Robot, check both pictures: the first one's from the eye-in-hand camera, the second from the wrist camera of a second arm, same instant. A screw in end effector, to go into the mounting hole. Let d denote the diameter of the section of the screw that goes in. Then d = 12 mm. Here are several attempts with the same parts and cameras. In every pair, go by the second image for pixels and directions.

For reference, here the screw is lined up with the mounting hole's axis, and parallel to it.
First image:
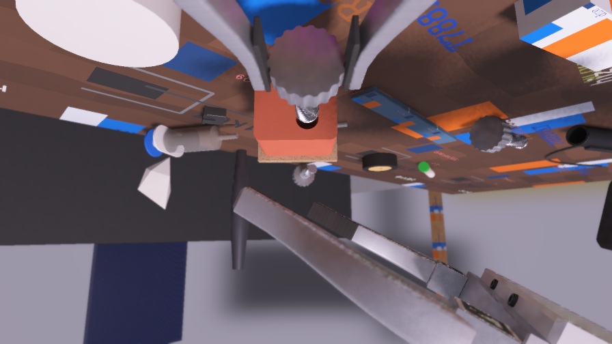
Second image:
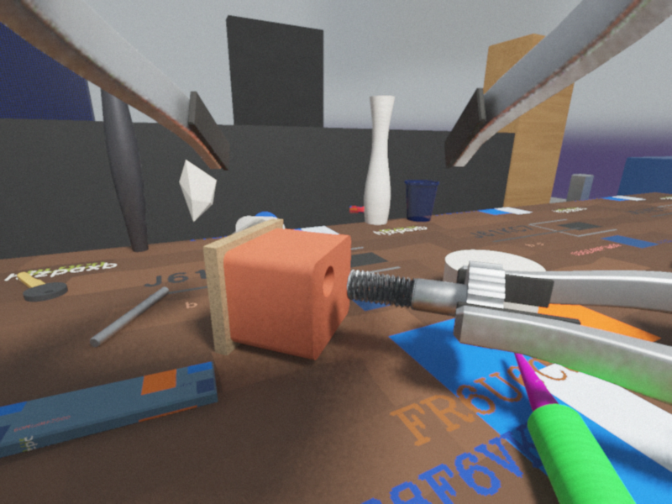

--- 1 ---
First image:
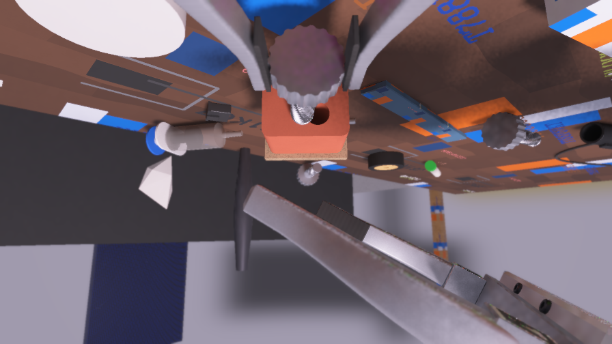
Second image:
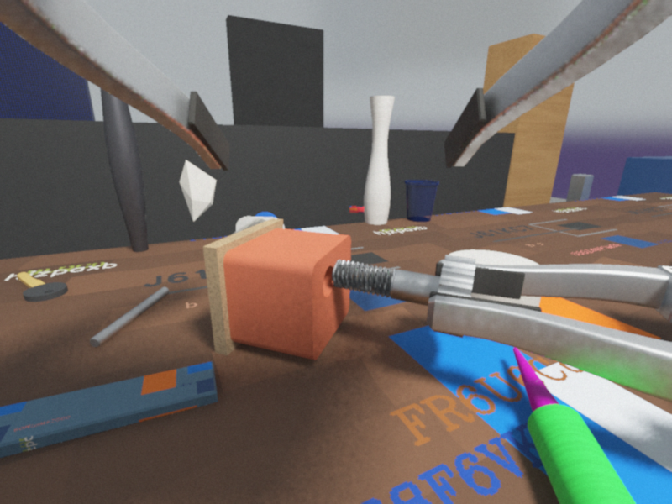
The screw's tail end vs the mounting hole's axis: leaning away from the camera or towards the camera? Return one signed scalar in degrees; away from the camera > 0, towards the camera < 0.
-2

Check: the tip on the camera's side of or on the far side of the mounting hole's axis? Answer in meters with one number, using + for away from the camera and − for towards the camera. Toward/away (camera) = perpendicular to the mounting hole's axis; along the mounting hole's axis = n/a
+0.007

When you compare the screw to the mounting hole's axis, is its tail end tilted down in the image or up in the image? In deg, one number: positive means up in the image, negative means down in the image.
-3
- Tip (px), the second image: (336, 273)
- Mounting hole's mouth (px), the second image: (328, 281)
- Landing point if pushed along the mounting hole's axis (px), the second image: (335, 272)
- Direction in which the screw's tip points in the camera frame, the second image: [-0.92, -0.16, 0.35]

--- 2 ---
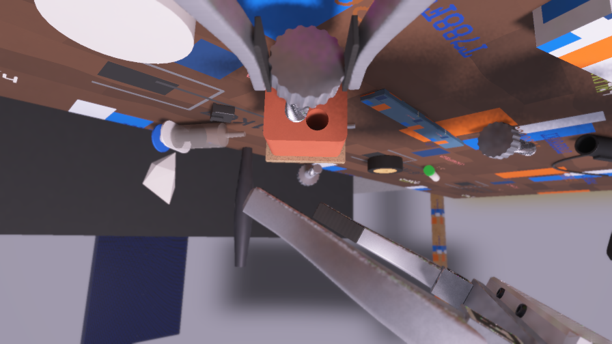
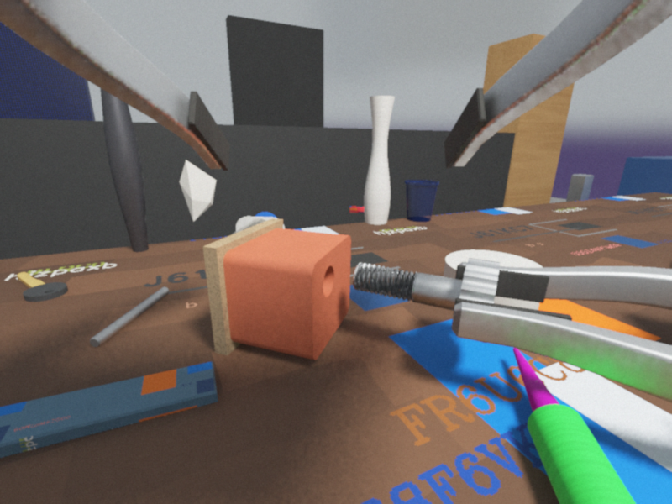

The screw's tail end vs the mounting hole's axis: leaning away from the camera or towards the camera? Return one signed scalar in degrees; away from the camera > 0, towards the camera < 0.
-7

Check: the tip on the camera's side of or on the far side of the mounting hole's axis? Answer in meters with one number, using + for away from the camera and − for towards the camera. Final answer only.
+0.011

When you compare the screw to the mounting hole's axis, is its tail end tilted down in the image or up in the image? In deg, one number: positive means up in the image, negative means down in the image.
-3
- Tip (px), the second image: (358, 276)
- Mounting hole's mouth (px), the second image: (328, 281)
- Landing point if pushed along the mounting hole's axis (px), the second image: (338, 273)
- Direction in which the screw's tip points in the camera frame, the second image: [-0.90, -0.15, 0.42]
